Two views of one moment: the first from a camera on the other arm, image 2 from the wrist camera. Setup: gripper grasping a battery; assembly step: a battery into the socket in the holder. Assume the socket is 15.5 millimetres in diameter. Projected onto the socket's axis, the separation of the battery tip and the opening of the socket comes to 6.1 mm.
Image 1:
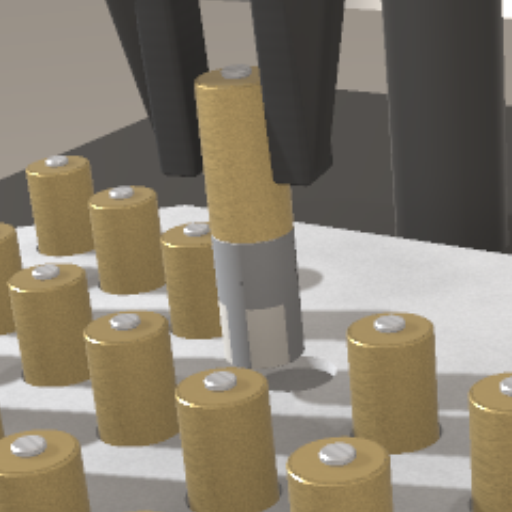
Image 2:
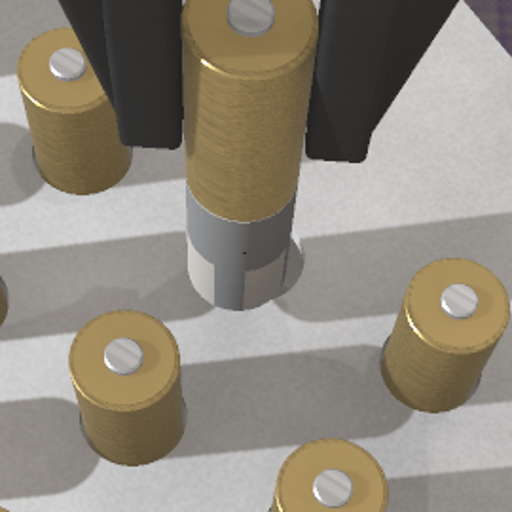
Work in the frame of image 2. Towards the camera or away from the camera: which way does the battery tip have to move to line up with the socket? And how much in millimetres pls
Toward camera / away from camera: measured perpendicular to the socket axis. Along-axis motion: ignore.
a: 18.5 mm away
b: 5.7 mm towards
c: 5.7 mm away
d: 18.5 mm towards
c
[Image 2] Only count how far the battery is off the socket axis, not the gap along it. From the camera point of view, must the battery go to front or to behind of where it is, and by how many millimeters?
To behind, 5.7 mm
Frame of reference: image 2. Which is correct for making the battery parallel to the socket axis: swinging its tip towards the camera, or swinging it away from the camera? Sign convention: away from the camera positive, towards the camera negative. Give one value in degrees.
0
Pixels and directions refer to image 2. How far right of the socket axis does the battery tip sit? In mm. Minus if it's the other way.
-2.3
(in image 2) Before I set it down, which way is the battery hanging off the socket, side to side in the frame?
Left
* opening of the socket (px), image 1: (294, 373)
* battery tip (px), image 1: (264, 353)
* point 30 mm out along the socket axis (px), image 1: (279, 217)
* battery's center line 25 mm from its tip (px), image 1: (251, 220)
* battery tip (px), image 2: (237, 267)
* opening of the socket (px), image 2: (253, 256)
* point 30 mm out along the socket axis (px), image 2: (263, 132)
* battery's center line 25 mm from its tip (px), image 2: (242, 164)
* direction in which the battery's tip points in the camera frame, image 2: [-0.07, 0.28, 0.96]
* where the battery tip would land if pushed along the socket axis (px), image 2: (236, 288)
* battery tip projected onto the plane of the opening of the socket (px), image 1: (268, 384)
